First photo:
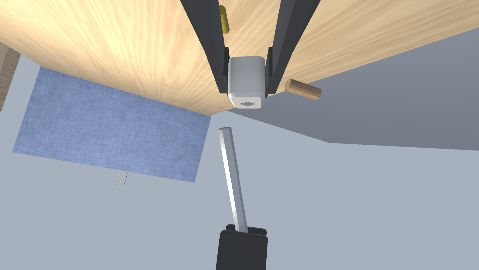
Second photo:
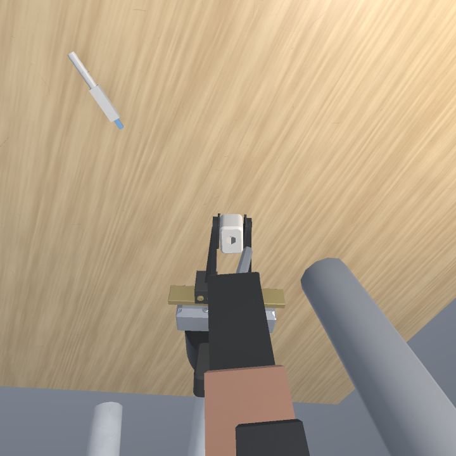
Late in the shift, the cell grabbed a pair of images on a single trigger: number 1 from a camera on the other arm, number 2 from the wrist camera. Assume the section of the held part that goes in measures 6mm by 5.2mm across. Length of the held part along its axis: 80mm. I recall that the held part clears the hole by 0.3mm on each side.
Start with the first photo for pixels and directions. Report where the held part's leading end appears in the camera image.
(224, 127)
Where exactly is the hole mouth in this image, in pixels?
(248, 104)
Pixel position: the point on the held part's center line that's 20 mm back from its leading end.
(231, 171)
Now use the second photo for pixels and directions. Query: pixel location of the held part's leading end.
(248, 250)
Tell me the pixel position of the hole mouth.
(231, 240)
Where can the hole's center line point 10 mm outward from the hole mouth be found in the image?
(230, 249)
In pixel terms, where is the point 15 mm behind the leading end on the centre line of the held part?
(245, 260)
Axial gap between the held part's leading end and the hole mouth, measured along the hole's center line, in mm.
10.6 mm
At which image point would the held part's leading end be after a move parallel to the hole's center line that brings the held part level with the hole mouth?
(247, 240)
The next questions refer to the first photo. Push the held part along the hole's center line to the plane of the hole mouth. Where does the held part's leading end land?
(224, 104)
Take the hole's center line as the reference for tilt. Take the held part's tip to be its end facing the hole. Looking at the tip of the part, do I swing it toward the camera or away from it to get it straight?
Away
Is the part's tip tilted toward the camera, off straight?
Yes.
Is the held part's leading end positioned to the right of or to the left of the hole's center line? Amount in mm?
10.3 mm left
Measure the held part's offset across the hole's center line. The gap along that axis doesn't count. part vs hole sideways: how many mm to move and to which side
10.3 mm, right
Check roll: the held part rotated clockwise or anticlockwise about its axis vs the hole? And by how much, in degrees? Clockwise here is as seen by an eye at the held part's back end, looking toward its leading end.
Unclear from this view: probably between 6 deg clockwise and 25 deg anticlockwise. A closer look or another angle would help.
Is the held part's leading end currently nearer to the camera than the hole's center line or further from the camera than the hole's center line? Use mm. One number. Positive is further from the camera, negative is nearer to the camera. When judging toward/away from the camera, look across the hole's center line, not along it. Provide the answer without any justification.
1.1
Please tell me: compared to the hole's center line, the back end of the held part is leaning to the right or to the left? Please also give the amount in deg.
10 deg right
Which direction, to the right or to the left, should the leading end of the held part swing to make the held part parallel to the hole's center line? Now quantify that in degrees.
10 deg right
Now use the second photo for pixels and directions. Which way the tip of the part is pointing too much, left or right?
It points too much to the right.
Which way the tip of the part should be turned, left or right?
It should be turned to the left.
